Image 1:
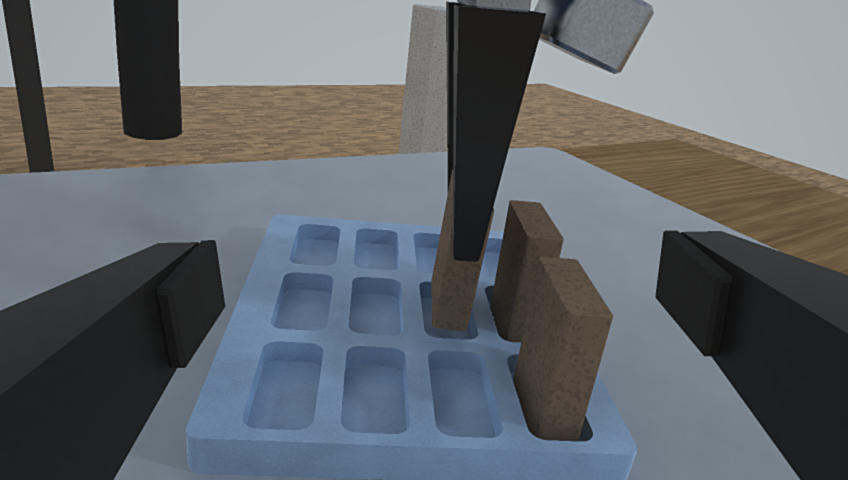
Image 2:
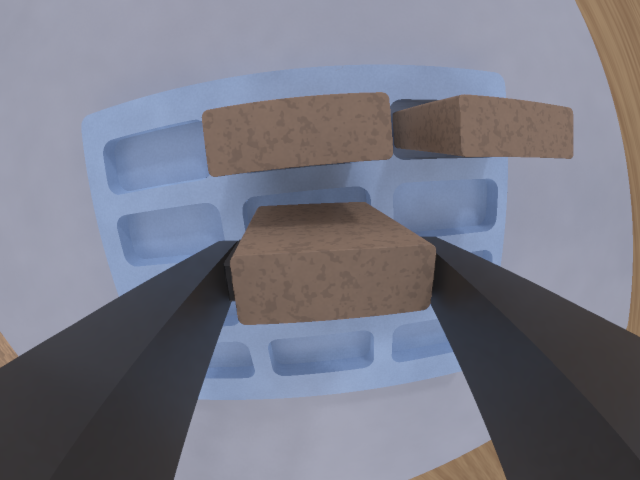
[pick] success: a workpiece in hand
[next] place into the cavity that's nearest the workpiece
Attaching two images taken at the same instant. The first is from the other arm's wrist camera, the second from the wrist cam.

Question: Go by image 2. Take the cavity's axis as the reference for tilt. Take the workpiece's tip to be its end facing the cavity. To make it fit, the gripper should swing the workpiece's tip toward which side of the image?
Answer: Right
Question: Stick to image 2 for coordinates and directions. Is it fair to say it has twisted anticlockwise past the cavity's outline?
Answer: No
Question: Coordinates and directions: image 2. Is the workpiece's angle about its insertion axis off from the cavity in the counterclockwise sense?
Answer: No.
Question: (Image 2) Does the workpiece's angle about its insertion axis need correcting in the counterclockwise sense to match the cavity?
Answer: Yes.
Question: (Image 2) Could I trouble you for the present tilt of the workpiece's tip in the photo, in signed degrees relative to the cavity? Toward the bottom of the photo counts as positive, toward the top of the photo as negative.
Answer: +2.5°
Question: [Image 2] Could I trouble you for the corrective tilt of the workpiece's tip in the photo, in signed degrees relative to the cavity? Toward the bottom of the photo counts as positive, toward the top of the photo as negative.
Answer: -2.5°
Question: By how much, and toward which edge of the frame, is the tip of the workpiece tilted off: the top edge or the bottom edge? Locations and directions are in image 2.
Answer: 2.5° toward the bottom edge
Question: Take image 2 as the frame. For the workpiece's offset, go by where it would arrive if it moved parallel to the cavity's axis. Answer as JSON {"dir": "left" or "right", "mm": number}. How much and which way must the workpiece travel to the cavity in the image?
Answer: {"dir": "left", "mm": 2}
